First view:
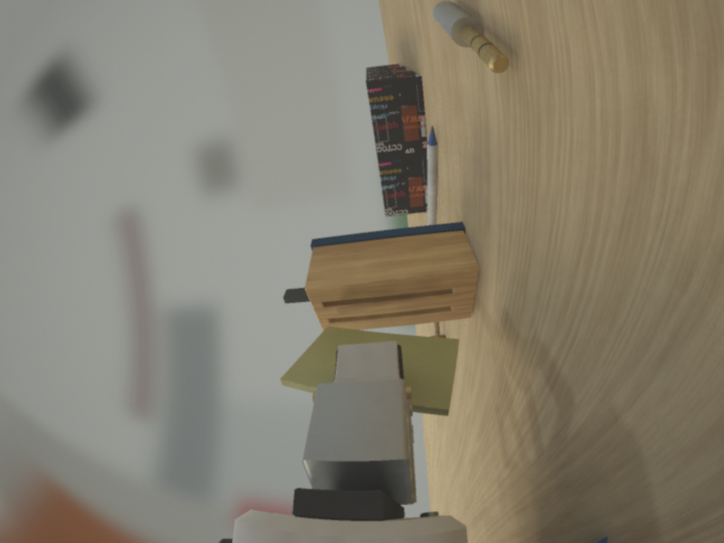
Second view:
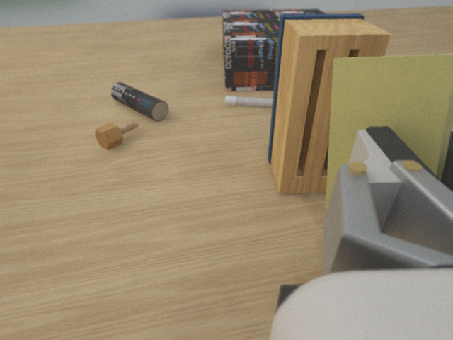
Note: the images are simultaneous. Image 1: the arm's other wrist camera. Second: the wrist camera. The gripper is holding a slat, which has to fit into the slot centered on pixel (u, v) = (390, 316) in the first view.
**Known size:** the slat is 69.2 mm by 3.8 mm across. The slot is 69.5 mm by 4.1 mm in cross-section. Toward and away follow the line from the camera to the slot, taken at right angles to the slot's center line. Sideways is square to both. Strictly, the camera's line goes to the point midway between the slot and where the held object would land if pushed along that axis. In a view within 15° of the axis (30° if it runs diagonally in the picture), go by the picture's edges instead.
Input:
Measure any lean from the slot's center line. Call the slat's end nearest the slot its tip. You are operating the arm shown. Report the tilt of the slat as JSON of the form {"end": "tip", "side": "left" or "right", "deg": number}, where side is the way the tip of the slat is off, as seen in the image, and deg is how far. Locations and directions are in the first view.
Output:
{"end": "tip", "side": "right", "deg": 17}
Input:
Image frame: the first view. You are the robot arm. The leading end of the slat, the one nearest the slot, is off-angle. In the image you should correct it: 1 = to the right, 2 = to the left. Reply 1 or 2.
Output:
2
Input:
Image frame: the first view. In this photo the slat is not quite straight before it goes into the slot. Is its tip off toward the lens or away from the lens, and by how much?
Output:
Away from the lens, 24°
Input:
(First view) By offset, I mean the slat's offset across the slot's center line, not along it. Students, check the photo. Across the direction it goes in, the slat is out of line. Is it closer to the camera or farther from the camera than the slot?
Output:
Closer
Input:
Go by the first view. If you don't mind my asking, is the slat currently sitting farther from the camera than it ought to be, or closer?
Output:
closer
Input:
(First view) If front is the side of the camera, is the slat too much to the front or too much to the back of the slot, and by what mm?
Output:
Too much to the front, 5.8 mm.
